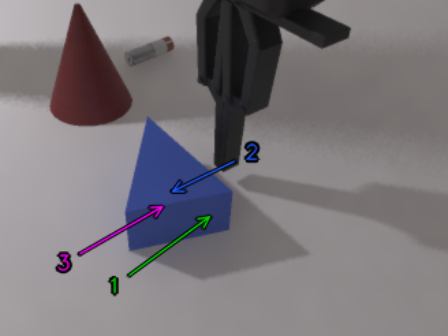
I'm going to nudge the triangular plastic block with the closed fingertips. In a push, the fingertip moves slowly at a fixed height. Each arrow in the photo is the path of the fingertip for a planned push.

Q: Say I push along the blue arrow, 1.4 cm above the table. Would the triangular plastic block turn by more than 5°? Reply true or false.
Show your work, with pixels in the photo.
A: The push goes from [234, 161] to [172, 191].
In the photo, it goes mostly left.
The center of mass is at [168, 189].
The push's line passes through the center of mass.
Pushing left, through the center of mass, slides it with almost no turn.
Answer: false
